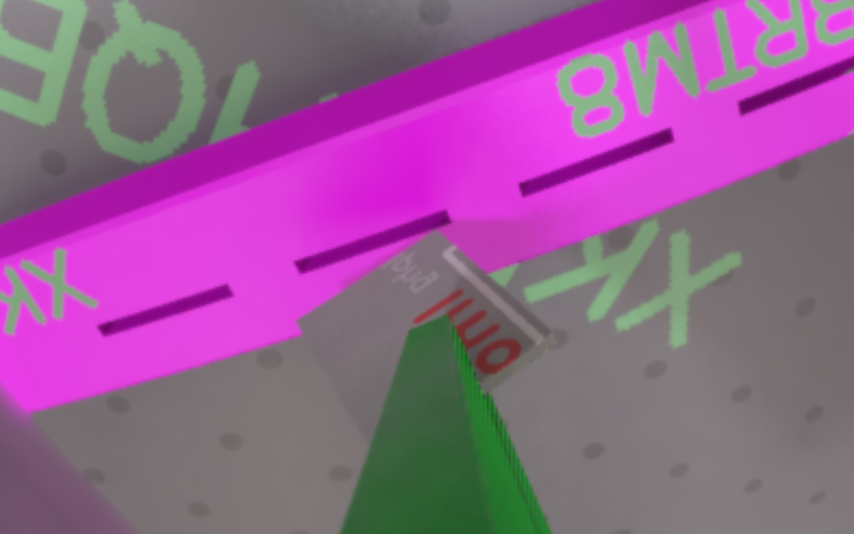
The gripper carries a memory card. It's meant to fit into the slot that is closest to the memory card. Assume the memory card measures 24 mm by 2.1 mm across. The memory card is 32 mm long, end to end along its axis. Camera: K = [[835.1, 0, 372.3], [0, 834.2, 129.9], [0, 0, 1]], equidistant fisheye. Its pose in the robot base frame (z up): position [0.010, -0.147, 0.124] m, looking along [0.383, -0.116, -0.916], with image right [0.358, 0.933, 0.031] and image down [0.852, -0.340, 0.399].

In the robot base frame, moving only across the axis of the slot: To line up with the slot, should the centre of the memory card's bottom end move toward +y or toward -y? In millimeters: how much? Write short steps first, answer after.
Move to the right ≈ 0.7 mm, along [0.32, 0.95, 0.00]
Move away from the viewer ≈ -1.3 mm, along [0.95, -0.32, 0.00]
y: 0.7 × 0.95 + -1.3 × -0.32 = 1.1 mm
Answer: 1.1 mm +y
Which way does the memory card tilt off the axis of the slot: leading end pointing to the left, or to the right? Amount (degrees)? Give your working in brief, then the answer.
Leading end at [369, 279]
10 mm back along its center line: [395, 311]
If it were straight, that would be at [371, 321]
The difference has a component of 24.5 px to the right
At about 7.59 px/mm, that's 24.5 / 7.59 = 3.2 mm
Its tail end leans asin(3.2 / 10) = 19° that way, so its leading end points to the left
Answer: 19° left
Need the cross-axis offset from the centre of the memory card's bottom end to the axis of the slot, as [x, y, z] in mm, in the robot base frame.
[-1.0, 1.1, 0.0]
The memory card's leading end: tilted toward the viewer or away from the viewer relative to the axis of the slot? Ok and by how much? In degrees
6° away
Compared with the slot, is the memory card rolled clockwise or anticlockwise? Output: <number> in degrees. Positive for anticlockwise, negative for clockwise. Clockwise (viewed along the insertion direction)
+5
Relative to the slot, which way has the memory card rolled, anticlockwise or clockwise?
Anticlockwise
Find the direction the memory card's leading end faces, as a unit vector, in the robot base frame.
[0.00, -0.34, -0.94]
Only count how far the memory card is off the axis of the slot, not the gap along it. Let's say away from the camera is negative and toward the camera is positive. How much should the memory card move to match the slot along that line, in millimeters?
+1.3 mm
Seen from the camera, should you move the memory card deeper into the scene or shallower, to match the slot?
Shallower
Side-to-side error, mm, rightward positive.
-0.7 mm
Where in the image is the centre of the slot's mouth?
[371, 242]
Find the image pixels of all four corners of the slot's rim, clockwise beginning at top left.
[293, 261], [446, 208], [452, 223], [299, 275]
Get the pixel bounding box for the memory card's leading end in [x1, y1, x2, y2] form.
[294, 228, 441, 330]
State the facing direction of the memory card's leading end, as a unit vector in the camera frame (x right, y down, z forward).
[-0.35, -0.26, 0.90]
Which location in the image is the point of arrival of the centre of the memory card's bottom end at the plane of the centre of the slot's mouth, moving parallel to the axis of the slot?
[367, 250]
